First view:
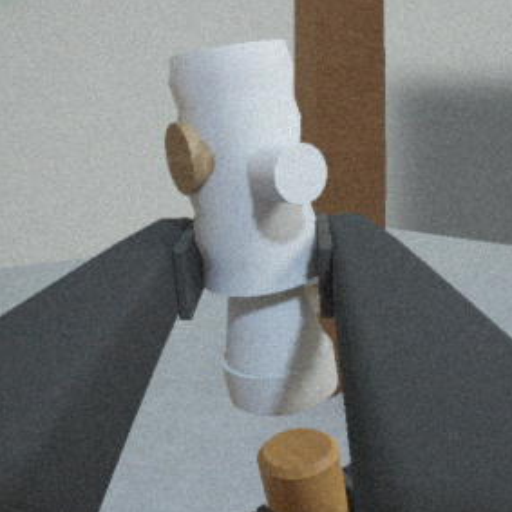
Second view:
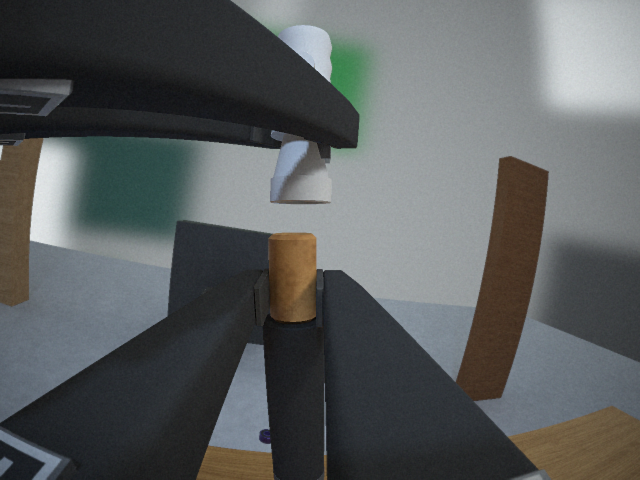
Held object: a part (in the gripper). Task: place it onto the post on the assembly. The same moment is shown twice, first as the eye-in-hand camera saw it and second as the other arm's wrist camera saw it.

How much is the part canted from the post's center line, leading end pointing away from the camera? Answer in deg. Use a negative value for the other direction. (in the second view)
-2
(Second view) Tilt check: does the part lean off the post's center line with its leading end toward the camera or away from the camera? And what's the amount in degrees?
toward, 2°
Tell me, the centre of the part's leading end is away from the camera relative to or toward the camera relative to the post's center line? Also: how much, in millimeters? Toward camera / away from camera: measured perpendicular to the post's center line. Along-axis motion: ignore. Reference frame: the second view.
away, 6.5 mm
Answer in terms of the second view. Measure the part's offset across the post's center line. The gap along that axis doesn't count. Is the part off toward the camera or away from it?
away
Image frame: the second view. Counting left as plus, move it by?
3.2 mm
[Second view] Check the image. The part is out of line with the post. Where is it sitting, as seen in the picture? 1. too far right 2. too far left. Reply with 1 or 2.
1
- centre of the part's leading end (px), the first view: [283, 387]
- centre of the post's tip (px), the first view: [296, 447]
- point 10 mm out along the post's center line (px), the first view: [290, 411]
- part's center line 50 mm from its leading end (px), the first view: [244, 165]
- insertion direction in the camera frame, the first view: [0.13, 0.98, 0.17]
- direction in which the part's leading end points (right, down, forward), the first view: [0.14, 0.98, 0.14]
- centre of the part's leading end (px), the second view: [300, 202]
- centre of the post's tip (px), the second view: [292, 233]
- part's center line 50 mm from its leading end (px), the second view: [302, 84]
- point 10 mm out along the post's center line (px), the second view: [292, 207]
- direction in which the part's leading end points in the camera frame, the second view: [-0.01, 1.00, 0.05]
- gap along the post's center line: 11.8 mm
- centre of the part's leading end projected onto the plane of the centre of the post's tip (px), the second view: [300, 232]
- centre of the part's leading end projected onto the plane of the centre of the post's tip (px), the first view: [291, 429]
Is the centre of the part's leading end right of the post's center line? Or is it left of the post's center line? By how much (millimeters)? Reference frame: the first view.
left, 0.5 mm
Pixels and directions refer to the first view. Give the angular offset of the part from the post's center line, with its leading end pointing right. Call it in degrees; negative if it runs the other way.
1
